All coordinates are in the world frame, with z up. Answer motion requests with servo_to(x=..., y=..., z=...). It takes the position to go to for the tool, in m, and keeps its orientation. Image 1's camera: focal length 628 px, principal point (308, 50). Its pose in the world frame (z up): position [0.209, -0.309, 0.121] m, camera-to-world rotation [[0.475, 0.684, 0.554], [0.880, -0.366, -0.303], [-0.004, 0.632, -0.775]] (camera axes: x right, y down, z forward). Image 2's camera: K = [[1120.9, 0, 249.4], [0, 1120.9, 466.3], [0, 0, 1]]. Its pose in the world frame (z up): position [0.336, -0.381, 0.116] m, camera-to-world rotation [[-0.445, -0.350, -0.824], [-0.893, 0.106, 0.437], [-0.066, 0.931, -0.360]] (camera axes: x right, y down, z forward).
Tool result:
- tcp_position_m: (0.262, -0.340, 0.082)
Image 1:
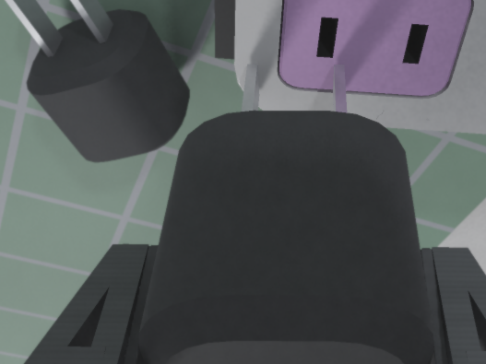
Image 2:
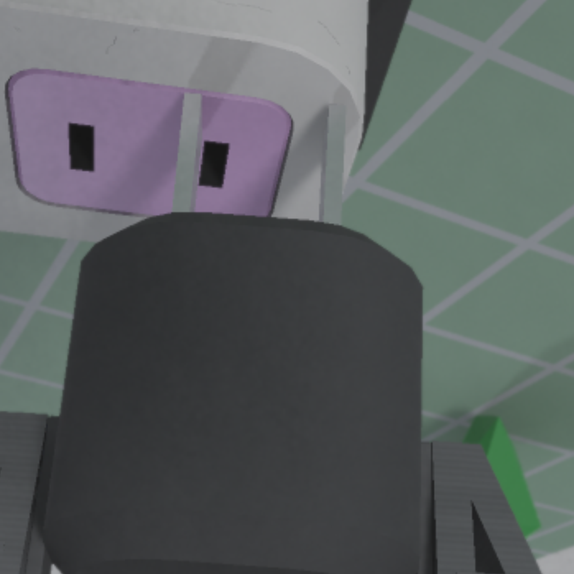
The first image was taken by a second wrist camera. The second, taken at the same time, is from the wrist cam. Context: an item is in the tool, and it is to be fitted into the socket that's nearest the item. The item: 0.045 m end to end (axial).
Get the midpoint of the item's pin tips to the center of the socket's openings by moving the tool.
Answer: servo_to(x=0.261, y=-0.327, z=0.082)
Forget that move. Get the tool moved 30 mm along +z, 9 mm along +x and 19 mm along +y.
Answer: servo_to(x=0.271, y=-0.321, z=0.112)
